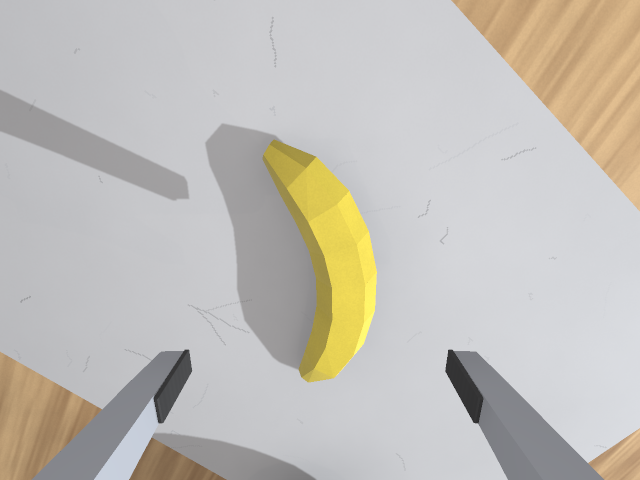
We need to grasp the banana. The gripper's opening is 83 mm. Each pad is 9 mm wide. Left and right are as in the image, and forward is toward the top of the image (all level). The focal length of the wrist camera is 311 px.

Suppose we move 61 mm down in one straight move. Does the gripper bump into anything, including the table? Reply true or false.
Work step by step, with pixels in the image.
Path of the gripper's tip: (318, 359) to (319, 280)
Height above the table: 55 mm to -6 mm
After 56 mm, a finger hits the table at (402, 292).
Answer: true
